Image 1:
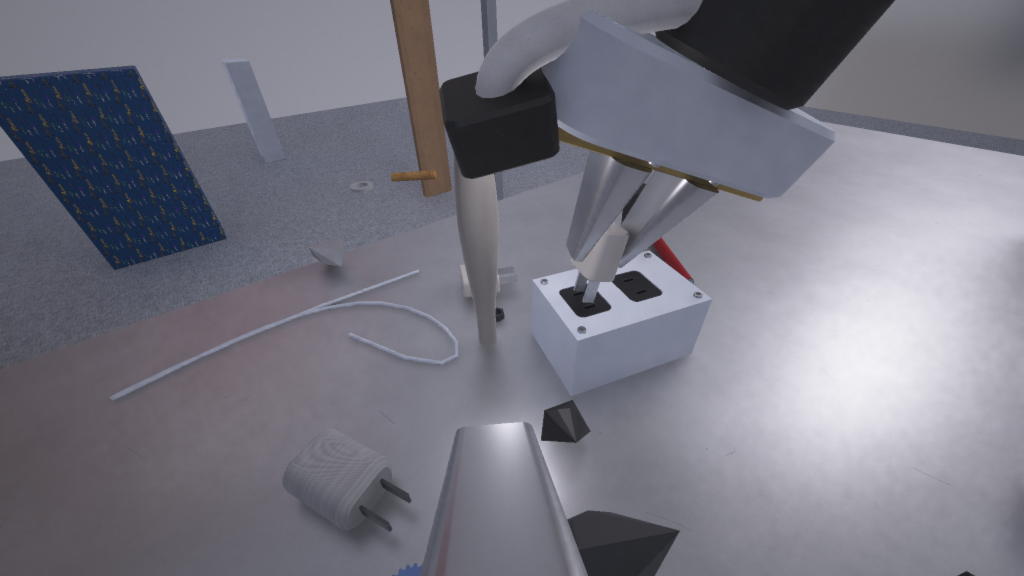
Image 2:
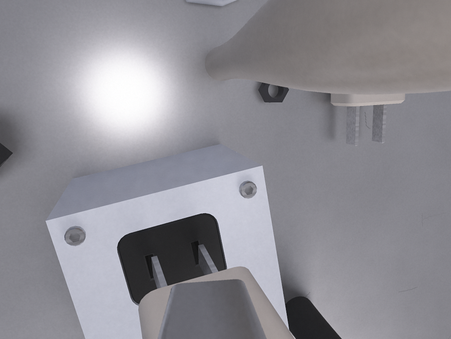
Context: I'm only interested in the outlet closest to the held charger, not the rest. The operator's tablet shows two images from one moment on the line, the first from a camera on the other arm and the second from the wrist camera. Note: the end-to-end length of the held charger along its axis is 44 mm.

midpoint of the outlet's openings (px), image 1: (584, 299)
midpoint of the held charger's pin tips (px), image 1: (582, 296)
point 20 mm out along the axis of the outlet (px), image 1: (588, 270)
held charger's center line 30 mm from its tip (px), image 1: (597, 248)
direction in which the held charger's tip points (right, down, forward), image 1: [-0.19, 0.87, 0.45]
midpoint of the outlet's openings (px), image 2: (174, 260)
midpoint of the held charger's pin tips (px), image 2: (178, 258)
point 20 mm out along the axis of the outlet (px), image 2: (186, 300)
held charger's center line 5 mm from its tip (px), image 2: (183, 271)
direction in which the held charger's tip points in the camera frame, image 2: [-0.38, -0.42, 0.83]
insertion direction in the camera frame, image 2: [-0.26, -0.20, 0.94]
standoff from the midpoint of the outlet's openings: 2 mm
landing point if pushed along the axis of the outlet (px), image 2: (177, 256)
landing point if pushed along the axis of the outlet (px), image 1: (582, 298)

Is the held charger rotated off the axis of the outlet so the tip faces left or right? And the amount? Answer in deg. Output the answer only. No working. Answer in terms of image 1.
left, 10°

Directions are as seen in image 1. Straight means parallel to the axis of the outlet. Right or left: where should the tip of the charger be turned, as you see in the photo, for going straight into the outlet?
right

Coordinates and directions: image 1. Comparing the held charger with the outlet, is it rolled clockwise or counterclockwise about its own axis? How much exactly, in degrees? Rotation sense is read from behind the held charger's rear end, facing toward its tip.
clockwise, 6°

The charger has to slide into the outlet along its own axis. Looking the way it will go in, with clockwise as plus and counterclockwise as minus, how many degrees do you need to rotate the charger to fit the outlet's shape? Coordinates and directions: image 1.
-6°

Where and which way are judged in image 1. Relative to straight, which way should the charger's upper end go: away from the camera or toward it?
Its upper end should go toward the camera.

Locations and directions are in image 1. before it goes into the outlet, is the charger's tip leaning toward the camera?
yes

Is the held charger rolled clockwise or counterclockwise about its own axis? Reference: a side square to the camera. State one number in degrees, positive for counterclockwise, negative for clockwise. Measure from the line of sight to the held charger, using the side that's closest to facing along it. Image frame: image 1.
33
